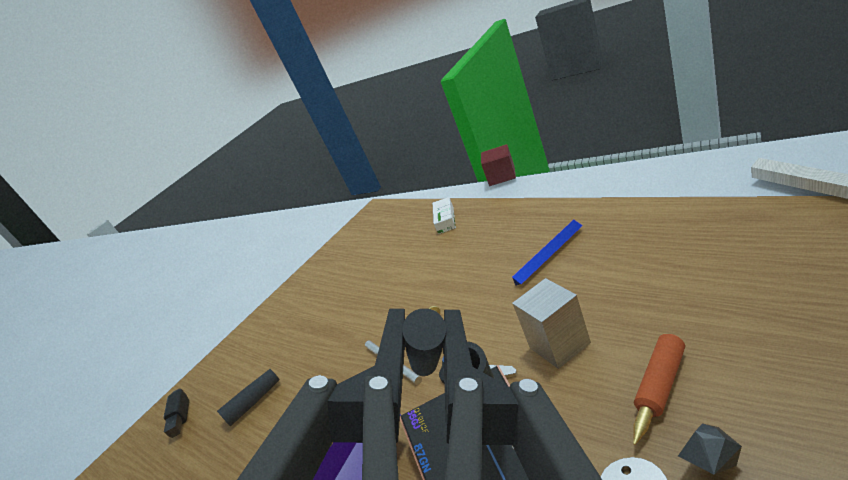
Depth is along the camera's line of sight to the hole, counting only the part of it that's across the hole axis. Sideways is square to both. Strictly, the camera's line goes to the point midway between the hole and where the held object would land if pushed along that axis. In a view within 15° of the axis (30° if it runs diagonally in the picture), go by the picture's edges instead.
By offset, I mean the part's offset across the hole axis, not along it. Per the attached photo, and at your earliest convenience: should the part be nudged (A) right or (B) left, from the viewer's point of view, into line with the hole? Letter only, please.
A

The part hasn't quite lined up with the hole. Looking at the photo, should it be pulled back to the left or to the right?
It should be pulled back to the right.

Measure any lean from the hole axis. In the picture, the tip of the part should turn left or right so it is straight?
right

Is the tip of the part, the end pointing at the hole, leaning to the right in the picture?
No

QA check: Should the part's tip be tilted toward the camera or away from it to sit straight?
The tip should be tilted 17.5° toward the camera.

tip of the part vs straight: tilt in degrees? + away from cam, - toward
+17.5°

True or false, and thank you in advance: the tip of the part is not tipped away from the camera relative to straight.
False
